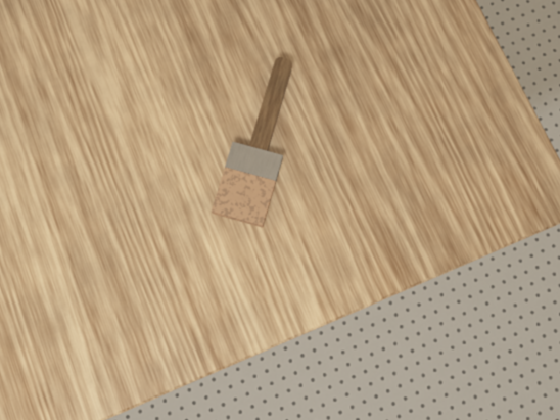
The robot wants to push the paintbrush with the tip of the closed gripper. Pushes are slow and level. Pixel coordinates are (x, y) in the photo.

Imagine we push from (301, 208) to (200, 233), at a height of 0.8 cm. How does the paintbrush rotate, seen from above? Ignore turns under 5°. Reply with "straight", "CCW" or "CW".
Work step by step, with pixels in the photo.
In the photo, it goes mostly left.
The center of mass is at (256, 154).
The push's line passes below the center of mass.
Pushing left, below the center of mass, turns it clockwise.
Answer: CW
